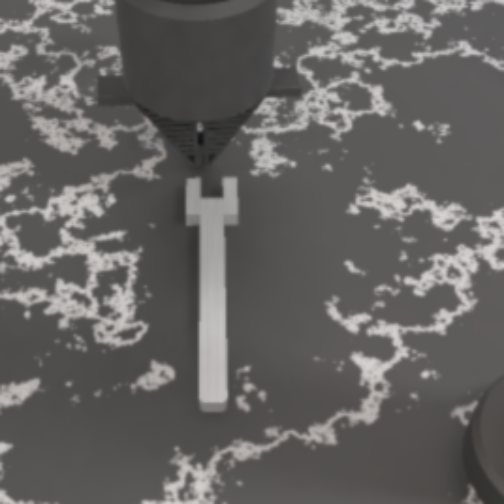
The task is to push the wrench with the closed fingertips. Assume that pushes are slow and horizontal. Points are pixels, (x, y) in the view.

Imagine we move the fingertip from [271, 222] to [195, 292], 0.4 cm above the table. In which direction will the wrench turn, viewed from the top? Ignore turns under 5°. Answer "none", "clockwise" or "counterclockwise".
none
